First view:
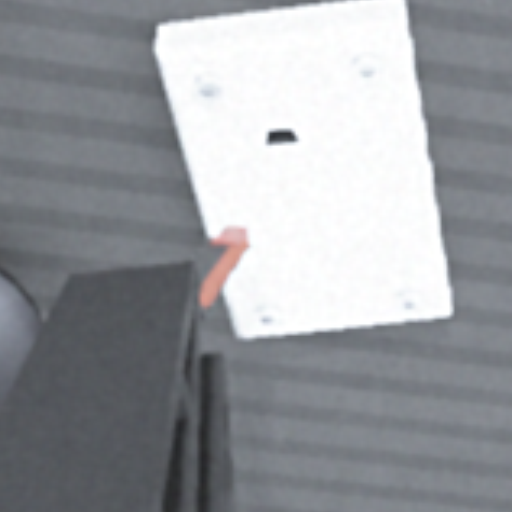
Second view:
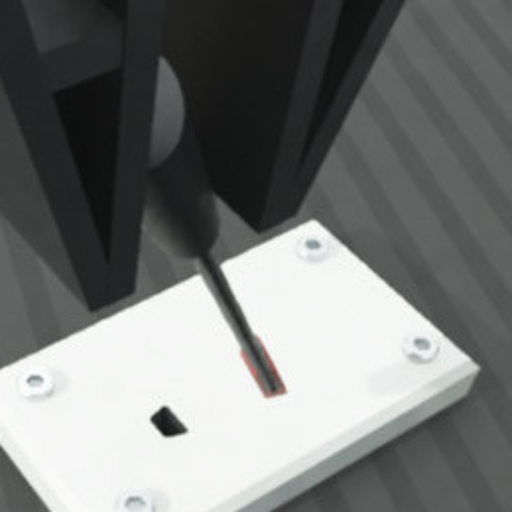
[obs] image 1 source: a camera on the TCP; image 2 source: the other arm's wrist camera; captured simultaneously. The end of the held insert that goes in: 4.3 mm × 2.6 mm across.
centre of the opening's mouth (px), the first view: (281, 136)
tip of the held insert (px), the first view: (236, 233)
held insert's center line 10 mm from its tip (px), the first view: (219, 256)
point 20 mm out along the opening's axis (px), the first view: (276, 242)
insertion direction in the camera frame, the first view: [-0.01, -0.62, 0.79]
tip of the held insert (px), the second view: (269, 382)
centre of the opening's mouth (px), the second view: (167, 423)
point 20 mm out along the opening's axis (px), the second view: (181, 298)
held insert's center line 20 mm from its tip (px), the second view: (229, 307)
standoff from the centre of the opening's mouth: 9.3 mm
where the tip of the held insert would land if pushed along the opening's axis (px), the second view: (256, 435)
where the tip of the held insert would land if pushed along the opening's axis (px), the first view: (239, 185)

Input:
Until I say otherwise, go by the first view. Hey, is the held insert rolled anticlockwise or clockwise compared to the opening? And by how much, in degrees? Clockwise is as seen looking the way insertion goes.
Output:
12° clockwise

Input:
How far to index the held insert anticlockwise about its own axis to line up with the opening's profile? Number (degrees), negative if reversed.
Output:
12

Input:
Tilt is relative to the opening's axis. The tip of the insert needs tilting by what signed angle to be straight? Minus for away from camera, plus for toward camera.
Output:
+26°

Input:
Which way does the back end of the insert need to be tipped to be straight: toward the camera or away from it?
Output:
The back end needs to be tipped away from the camera.

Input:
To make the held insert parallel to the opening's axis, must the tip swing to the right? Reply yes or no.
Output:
no

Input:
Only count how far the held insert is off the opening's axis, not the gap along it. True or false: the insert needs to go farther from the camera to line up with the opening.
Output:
False

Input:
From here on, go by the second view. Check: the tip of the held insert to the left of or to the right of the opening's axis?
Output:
right

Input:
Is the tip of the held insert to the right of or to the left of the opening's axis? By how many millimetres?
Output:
10.3 mm right
